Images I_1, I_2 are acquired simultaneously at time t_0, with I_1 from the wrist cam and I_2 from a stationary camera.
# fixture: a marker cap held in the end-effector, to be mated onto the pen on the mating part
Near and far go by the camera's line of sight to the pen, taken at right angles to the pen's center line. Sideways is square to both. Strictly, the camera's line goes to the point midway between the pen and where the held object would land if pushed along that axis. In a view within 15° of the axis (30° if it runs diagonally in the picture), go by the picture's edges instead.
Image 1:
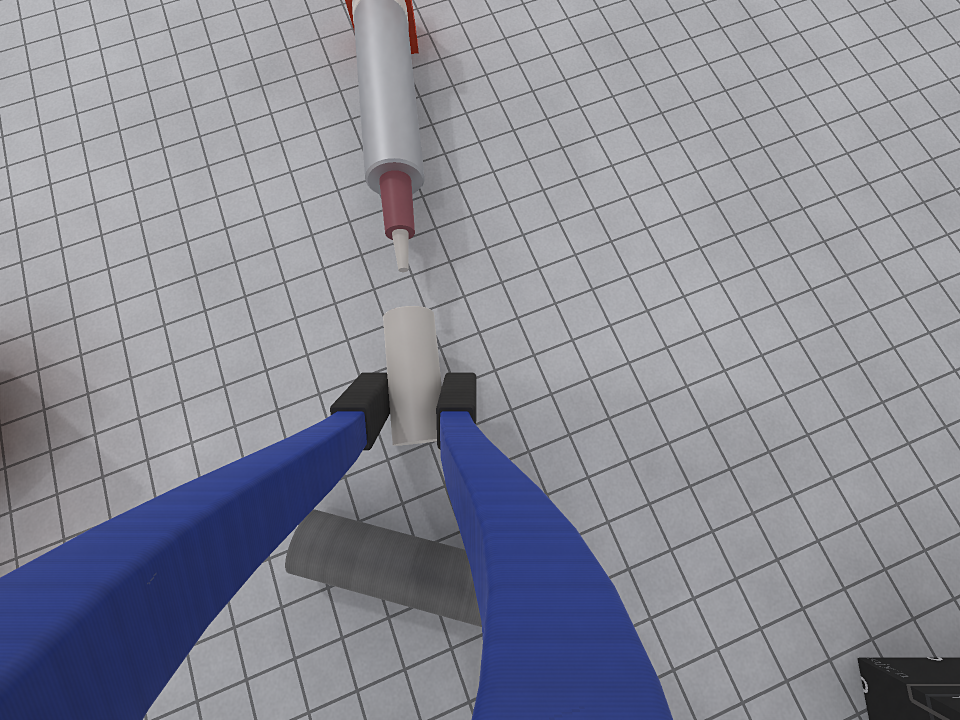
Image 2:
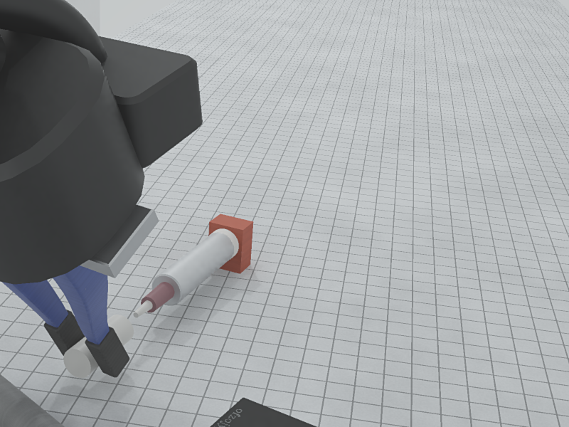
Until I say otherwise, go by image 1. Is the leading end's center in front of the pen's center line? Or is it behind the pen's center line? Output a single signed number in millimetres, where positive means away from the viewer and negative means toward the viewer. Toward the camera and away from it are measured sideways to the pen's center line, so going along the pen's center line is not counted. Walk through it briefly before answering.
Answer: Image 1: leading end at (408, 314), pen at (403, 270)
Image 2: leading end at (121, 327), pen at (135, 315)
Let g be the gap along the axis, d the offset away from image 1's camera, and s the offset to the right in image 1
s ≈ 0.3 mm
In image 1 it looks 10.4 mm out along the axis: 0.9 g + 0.45 d = 10.4
In image 2 it looks 0.3 mm across the axis (down is positive): 0.56 d + 0.83 s = 0.3
Solving: g = 11.5 mm, d = 0.1 mm
Final answer: +0.1
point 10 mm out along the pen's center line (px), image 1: (406, 308)
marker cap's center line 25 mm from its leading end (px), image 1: (418, 420)
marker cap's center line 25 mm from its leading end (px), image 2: (84, 357)
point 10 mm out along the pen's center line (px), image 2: (122, 325)
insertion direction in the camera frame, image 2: [0.38, -0.33, 0.86]
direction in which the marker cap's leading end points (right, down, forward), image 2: [0.38, -0.33, 0.86]
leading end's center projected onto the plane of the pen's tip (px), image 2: (136, 315)
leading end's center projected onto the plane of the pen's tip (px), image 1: (404, 270)
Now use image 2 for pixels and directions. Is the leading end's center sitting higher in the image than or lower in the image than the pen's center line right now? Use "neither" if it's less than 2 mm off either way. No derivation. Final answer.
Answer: neither
